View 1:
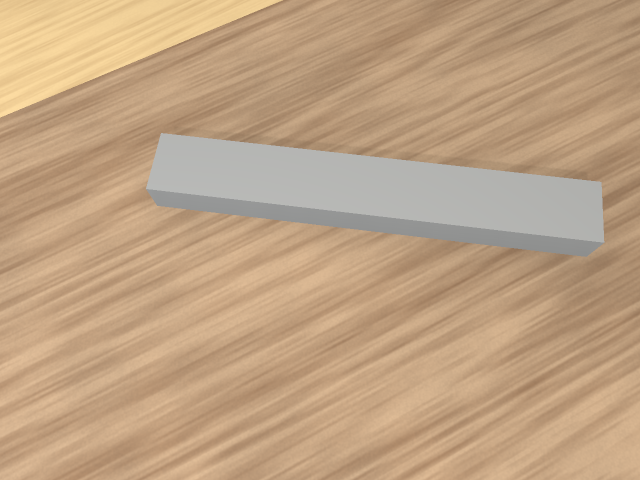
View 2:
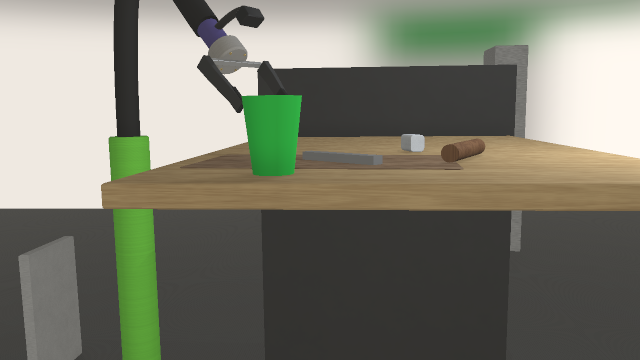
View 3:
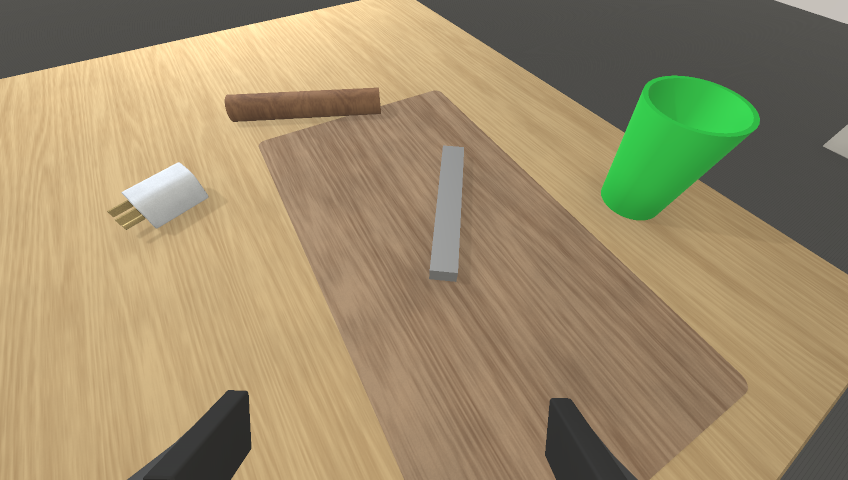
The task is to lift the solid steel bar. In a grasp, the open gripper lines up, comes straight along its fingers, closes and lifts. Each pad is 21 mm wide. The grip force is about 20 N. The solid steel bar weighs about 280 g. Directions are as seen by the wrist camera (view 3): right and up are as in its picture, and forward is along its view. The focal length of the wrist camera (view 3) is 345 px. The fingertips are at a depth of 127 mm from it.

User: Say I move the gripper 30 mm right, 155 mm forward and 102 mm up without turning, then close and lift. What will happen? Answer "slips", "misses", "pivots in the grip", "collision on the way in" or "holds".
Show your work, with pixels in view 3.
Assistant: Open fingertips: [383, 196] and [516, 199]
Their height above the table: 18 mm
Way in: clear.
The fingers overlap it by 3 mm from their tips.
Width at the pads: 19 mm
Once gripped, the pads press on it about 5° from head-on.
Weight: about 280 g
Center of mass: [448, 205]
The pads can hold that.
Answer: holds

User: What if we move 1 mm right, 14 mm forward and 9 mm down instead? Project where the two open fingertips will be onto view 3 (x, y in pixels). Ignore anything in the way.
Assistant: [271, 424] and [537, 430]

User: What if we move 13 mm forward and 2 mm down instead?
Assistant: [266, 409] and [535, 415]

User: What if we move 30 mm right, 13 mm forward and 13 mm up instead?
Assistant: [341, 371] and [609, 377]

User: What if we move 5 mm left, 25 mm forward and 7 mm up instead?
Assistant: [269, 374] and [516, 380]

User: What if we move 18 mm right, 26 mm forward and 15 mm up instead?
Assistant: [320, 354] and [566, 360]

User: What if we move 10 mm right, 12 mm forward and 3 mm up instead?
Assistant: [290, 397] and [561, 404]
